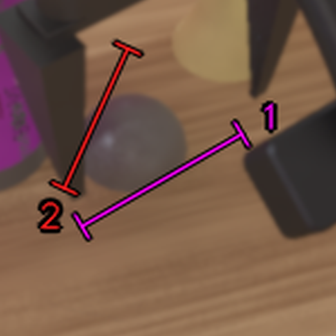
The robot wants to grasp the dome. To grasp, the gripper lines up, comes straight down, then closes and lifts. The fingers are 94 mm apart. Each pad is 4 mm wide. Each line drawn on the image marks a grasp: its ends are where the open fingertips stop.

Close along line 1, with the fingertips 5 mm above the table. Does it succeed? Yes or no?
No
